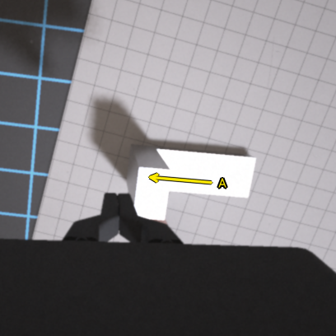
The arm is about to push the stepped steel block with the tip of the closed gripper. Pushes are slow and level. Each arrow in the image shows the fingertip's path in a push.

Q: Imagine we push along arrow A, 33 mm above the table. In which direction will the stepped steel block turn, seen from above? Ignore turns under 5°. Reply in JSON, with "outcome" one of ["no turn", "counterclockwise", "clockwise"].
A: {"outcome": "no turn"}

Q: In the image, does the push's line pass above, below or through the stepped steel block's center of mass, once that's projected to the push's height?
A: Through it

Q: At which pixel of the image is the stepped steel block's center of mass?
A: (169, 174)

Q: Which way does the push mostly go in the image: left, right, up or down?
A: left

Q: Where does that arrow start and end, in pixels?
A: From (210, 182) to (150, 177)
